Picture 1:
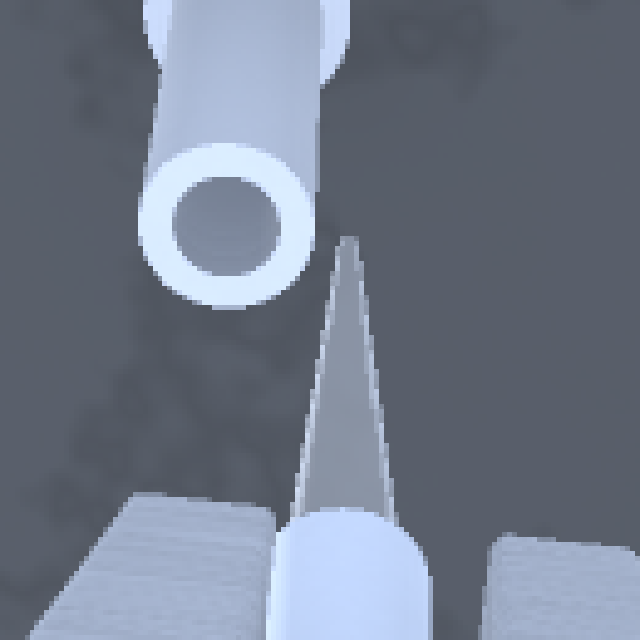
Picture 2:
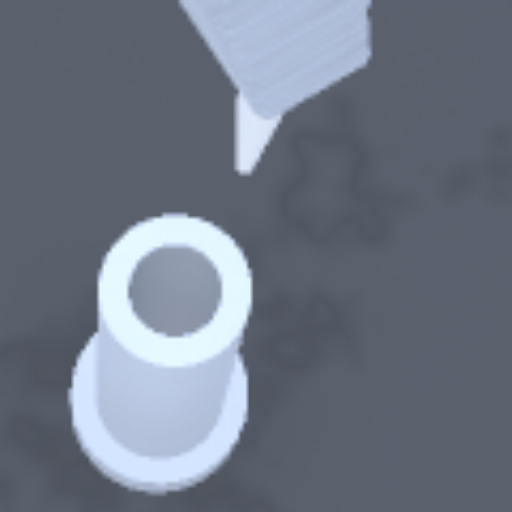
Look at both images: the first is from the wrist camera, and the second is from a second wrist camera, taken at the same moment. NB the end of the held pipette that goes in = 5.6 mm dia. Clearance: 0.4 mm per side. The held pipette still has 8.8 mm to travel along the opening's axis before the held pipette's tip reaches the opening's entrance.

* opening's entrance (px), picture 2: [175, 290]
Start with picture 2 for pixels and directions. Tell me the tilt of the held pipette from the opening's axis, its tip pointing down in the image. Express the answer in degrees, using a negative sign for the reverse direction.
-1
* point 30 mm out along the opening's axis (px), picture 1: [204, 450]
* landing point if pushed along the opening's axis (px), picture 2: [237, 199]
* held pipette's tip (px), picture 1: [348, 244]
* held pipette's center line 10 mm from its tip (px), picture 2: [255, 126]
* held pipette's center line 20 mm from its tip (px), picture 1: [345, 402]
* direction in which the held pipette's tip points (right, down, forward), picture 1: [-0.05, -0.53, 0.85]
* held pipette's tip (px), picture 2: [244, 165]
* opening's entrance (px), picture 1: [226, 226]
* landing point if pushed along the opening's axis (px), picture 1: [349, 187]
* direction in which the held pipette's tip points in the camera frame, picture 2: [-0.09, 0.33, 0.94]
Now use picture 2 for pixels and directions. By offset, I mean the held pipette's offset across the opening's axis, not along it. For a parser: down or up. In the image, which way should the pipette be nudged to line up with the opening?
down
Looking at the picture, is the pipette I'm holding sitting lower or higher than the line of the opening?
higher
